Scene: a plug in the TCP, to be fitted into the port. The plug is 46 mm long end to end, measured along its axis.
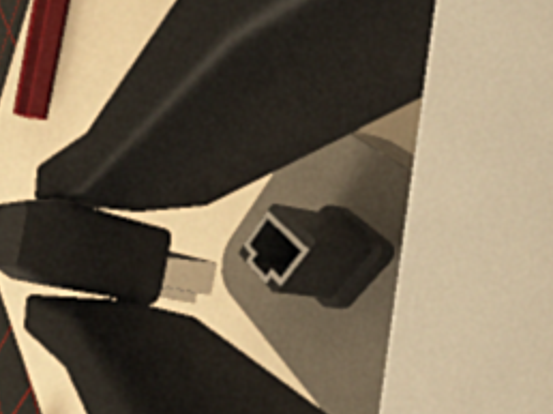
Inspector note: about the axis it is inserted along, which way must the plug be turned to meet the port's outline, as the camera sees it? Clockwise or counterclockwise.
clockwise

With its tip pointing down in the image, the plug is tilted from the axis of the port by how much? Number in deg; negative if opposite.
4

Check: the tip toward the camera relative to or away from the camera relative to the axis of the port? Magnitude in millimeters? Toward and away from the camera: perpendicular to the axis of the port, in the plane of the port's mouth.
0 mm

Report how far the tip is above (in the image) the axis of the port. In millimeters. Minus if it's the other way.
-8

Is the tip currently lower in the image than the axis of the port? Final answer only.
Yes

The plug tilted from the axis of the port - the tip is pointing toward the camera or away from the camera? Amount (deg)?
Away, 10°

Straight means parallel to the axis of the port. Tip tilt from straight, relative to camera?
10° away from the camera.

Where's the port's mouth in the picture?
(274, 247)

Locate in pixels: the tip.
(191, 276)

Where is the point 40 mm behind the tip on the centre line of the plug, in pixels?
(33, 240)

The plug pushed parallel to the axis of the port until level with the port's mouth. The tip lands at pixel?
(266, 285)
